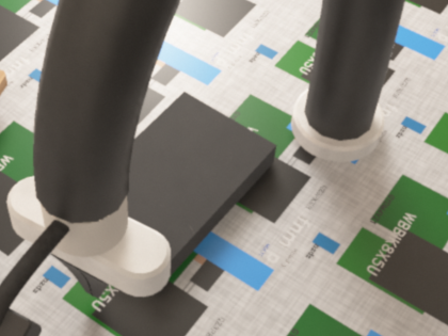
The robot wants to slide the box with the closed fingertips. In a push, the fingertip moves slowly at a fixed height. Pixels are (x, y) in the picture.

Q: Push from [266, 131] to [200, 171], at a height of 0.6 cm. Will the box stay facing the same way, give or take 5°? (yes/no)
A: yes
